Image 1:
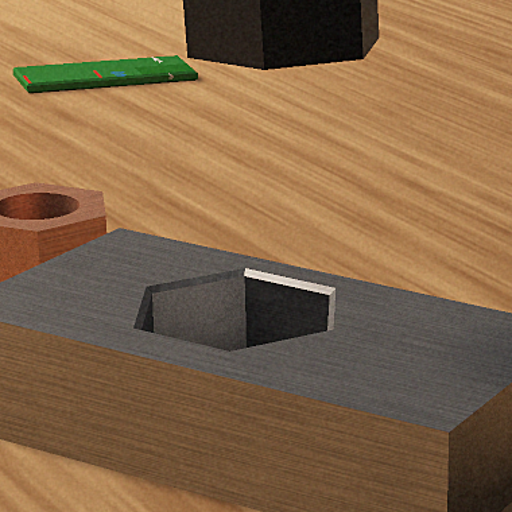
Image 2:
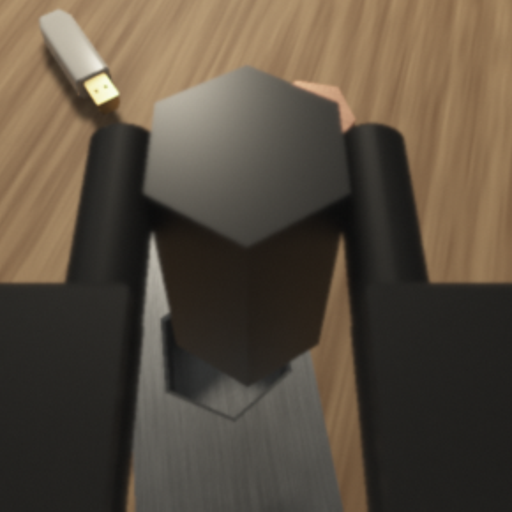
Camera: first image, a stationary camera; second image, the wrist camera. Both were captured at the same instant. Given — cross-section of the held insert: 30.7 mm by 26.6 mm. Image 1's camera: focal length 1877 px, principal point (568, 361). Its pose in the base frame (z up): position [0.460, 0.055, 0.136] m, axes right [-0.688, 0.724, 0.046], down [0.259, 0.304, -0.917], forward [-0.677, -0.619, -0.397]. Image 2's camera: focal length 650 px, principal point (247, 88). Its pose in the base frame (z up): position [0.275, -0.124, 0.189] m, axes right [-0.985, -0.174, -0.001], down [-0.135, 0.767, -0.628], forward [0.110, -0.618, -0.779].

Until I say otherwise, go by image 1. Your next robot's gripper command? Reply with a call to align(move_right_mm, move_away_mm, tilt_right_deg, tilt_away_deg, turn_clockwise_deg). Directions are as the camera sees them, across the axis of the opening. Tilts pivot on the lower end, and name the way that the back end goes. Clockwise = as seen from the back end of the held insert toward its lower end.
align(-8.2, -0.4, 3, -2, -9)

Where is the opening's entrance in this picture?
(237, 307)

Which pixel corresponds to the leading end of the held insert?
(285, 47)

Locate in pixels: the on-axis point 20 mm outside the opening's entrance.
(234, 189)

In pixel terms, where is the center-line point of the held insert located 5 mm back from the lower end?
(283, 15)

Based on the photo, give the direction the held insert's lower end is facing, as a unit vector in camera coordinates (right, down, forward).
[0.00, 0.93, 0.37]

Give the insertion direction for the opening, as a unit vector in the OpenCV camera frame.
[-0.05, 0.92, 0.40]

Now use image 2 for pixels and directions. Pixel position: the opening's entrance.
(224, 344)

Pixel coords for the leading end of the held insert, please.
(247, 304)

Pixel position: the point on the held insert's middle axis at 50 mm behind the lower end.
(247, 150)

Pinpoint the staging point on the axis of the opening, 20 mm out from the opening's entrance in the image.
(222, 316)

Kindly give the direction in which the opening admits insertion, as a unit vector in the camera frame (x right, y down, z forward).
[0.00, 0.63, 0.78]

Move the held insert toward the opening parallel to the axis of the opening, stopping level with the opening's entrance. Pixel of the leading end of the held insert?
(247, 368)

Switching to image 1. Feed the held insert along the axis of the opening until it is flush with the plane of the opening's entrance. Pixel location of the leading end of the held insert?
(289, 306)
